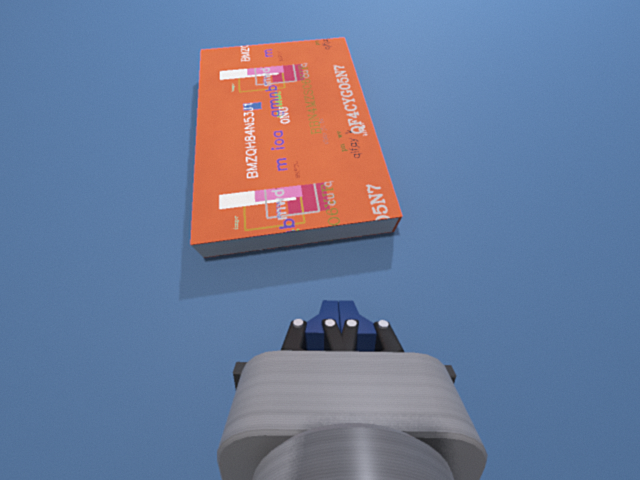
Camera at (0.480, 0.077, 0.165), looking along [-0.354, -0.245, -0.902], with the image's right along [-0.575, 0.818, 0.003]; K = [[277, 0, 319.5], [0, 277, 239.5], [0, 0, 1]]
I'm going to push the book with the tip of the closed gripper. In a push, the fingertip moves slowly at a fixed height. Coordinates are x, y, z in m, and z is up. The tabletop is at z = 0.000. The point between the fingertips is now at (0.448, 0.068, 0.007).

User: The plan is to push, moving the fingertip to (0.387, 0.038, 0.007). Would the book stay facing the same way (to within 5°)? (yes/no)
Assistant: no

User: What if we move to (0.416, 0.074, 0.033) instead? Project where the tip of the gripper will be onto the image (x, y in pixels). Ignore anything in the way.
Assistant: (387, 256)
